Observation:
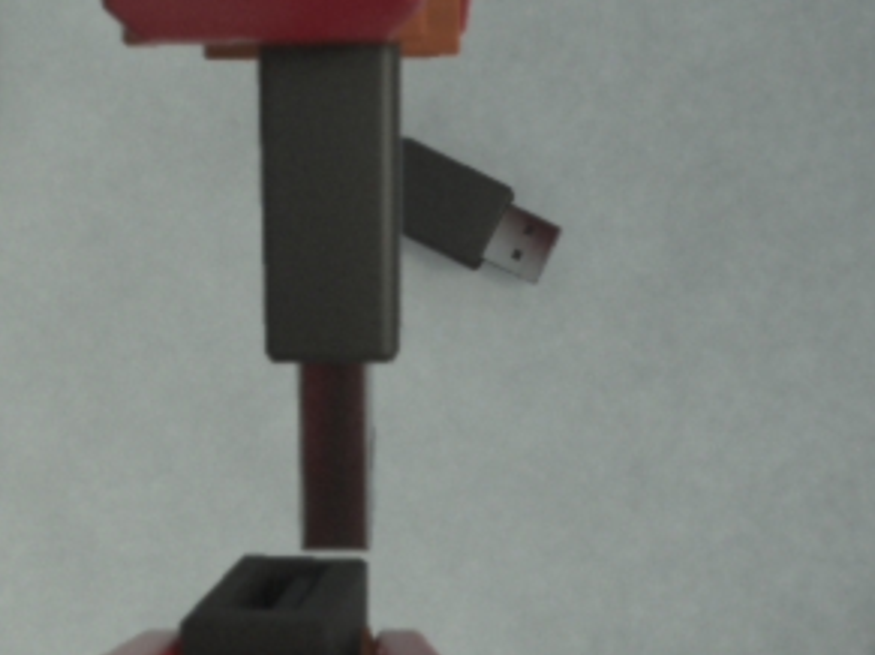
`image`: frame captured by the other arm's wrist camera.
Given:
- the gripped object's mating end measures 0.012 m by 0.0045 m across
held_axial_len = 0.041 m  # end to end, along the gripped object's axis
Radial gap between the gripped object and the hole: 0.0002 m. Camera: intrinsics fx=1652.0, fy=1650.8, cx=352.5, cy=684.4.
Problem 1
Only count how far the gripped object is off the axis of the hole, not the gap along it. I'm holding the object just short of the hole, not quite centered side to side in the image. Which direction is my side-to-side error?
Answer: Rightward.
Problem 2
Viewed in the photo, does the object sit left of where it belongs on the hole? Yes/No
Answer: No
